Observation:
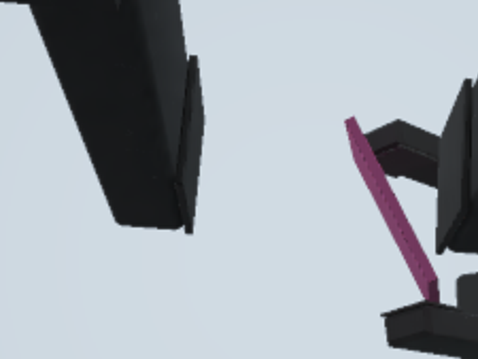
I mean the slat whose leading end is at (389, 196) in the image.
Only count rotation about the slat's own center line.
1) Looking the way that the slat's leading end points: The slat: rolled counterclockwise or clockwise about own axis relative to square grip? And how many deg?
Clockwise, 18 degrees

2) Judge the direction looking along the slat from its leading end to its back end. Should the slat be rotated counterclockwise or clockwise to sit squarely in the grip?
Clockwise

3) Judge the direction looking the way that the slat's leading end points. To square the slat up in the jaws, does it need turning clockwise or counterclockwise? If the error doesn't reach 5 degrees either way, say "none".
Counterclockwise
